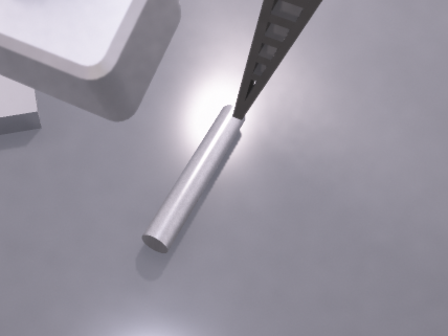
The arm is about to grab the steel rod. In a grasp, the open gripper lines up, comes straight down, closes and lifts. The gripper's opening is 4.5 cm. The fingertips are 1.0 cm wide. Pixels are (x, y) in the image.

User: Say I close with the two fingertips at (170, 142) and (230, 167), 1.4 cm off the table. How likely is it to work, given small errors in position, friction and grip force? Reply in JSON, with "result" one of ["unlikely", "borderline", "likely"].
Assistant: {"result": "borderline"}
